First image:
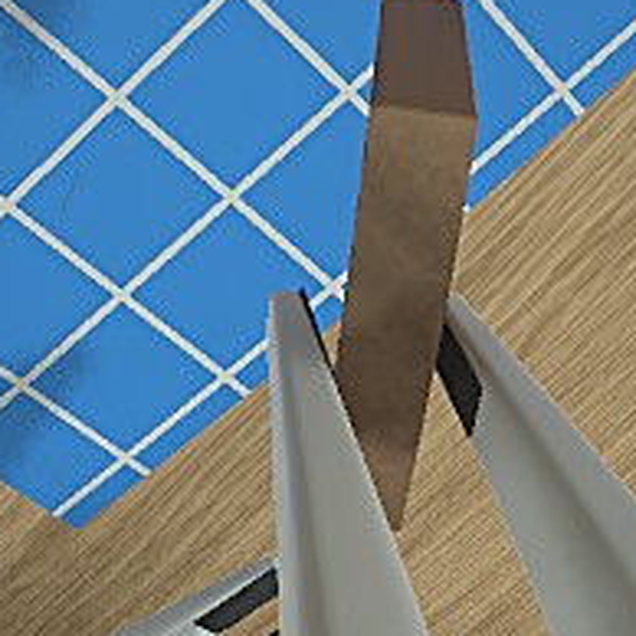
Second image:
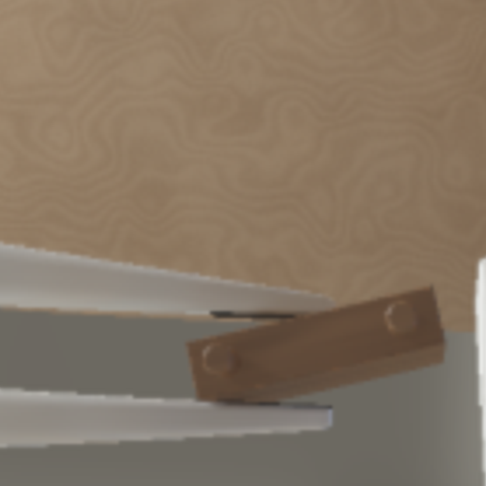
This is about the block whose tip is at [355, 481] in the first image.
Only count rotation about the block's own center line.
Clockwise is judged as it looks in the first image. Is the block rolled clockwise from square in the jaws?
Yes

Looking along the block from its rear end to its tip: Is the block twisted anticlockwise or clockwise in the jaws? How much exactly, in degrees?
15.4° clockwise
